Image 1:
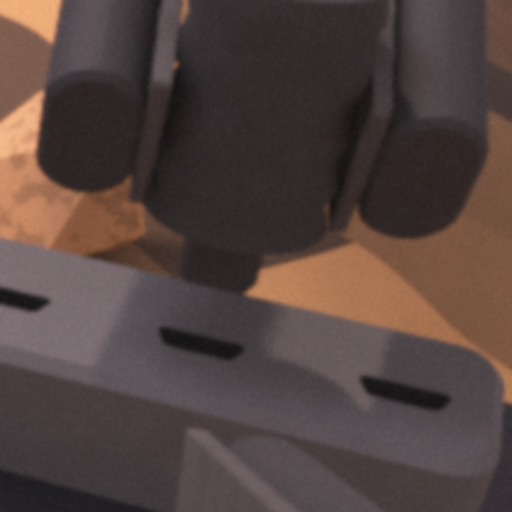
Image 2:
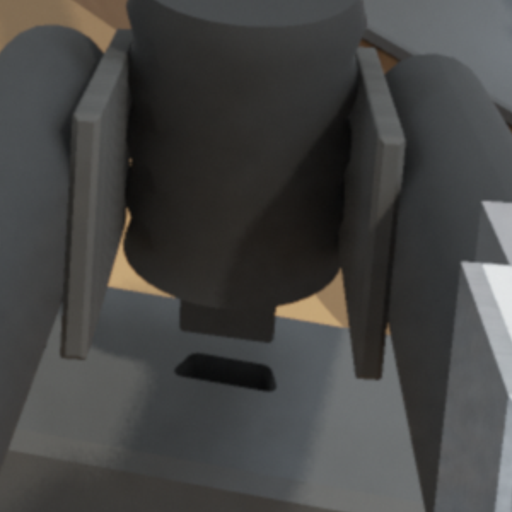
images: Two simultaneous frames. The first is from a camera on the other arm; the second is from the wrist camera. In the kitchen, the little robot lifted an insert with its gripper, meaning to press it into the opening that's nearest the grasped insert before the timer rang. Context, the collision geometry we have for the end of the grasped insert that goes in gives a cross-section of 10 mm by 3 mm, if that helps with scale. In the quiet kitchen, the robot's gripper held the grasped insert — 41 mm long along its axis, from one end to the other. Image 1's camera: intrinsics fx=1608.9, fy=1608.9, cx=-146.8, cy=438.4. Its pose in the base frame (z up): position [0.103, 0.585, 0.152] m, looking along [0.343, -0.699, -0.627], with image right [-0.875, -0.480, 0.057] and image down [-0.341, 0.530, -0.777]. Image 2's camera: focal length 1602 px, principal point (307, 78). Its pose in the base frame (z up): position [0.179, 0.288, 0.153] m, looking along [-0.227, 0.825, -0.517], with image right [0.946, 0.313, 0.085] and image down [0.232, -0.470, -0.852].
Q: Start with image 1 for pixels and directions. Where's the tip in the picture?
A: (215, 282)
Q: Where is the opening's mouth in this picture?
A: (199, 344)
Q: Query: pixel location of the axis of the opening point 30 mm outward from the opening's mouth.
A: (249, 133)
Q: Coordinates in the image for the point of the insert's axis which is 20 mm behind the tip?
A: (251, 140)
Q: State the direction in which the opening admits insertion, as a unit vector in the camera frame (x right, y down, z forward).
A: [-0.06, 0.78, 0.63]
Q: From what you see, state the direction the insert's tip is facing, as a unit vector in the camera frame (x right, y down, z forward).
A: [-0.07, 0.77, 0.63]
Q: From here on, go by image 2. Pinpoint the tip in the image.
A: (228, 328)
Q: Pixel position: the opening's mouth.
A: (227, 371)
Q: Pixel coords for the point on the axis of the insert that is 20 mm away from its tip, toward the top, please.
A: (237, 171)
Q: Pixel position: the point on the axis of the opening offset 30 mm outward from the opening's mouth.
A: (245, 141)
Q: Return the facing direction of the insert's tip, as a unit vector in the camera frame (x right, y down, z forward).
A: [-0.07, 0.85, 0.52]
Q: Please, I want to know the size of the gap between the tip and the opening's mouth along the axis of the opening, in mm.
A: 8
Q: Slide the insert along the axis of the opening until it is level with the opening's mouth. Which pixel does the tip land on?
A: (223, 385)
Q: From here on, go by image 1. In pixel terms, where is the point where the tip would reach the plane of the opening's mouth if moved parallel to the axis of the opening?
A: (202, 334)
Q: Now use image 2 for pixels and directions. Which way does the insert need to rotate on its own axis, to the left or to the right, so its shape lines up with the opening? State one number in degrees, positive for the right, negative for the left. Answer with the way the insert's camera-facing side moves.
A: -2
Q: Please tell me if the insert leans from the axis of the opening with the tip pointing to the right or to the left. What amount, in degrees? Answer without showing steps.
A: 1 degree right
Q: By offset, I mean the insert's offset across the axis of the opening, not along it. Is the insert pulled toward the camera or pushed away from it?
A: pulled
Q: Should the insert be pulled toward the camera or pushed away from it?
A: pushed
